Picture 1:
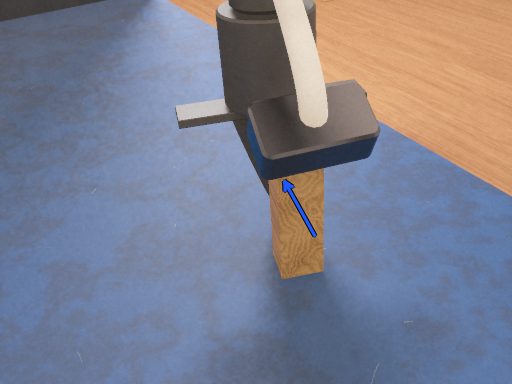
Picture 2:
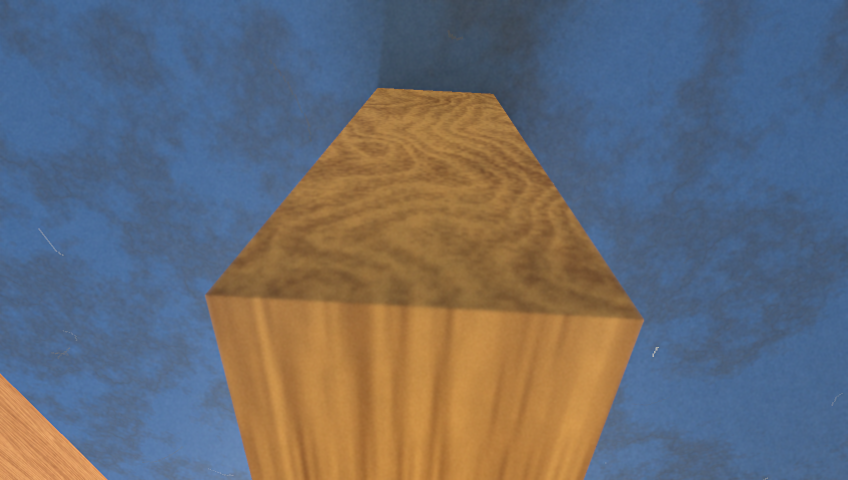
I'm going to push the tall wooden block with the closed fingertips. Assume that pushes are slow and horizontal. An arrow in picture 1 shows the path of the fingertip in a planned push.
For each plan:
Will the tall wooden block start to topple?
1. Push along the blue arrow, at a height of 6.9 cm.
Yes
